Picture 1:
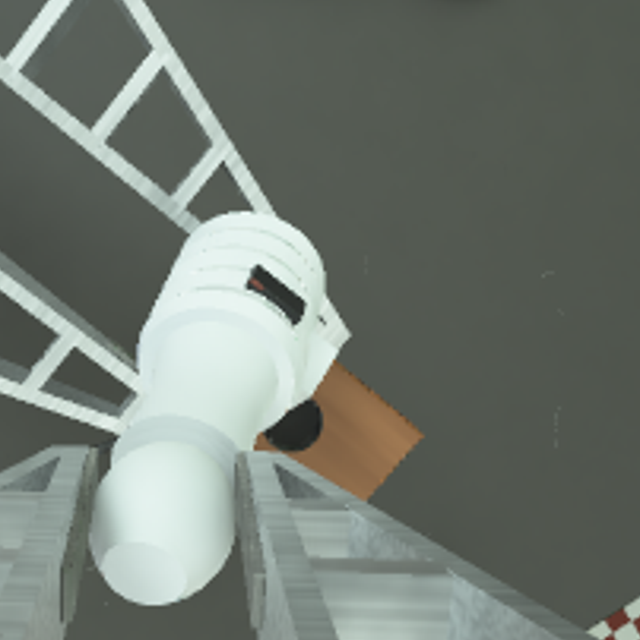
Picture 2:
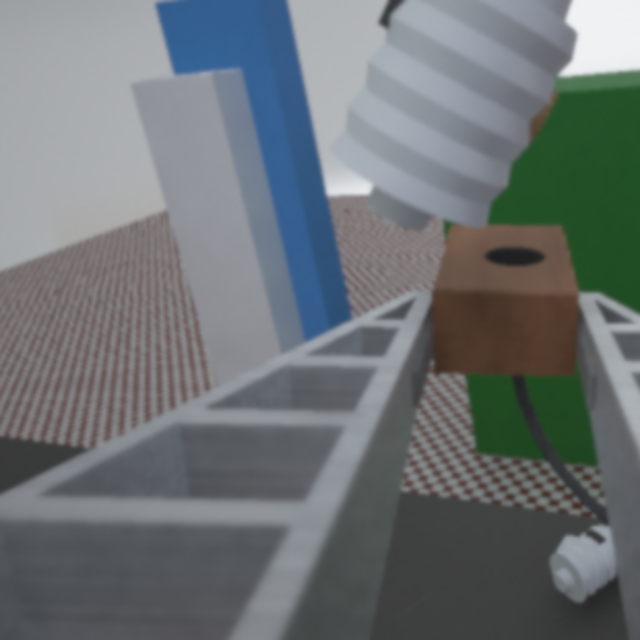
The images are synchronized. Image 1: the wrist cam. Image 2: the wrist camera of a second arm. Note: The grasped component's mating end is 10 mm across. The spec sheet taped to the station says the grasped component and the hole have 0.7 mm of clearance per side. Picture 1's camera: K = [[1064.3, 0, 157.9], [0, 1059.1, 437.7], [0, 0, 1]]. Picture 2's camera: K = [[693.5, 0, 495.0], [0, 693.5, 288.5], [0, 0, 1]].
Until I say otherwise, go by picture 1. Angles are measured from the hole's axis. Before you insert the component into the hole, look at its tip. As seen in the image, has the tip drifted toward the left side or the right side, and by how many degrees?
The right side, 13 degrees
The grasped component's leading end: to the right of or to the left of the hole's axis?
Left
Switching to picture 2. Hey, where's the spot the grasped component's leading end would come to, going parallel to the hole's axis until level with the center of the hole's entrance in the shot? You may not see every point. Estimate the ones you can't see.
(399, 307)
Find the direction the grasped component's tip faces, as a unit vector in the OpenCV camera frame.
[-0.47, 0.85, 0.26]
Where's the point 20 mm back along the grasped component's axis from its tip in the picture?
(454, 94)
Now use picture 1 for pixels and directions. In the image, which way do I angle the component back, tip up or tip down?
Tip down
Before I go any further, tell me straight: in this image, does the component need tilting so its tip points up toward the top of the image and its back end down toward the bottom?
No
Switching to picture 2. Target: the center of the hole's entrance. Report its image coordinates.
(514, 256)
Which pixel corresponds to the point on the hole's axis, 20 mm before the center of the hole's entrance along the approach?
(517, 153)
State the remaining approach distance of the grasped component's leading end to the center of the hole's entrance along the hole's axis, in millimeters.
15.2 mm
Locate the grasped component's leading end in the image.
(395, 215)
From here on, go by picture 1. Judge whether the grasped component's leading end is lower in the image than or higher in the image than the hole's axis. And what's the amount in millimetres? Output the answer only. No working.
31.4 mm higher
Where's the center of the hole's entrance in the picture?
(292, 422)
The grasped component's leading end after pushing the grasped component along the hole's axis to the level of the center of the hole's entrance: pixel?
(248, 261)
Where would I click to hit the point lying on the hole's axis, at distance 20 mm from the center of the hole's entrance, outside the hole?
(304, 446)
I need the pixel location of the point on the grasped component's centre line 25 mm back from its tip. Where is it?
(228, 340)
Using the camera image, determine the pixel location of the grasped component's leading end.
(254, 266)
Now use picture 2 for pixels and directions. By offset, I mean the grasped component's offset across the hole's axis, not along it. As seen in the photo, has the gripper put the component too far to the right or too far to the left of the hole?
It has put it too far to the left.
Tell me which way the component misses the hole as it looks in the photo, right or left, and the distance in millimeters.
Left, 20.4 millimeters
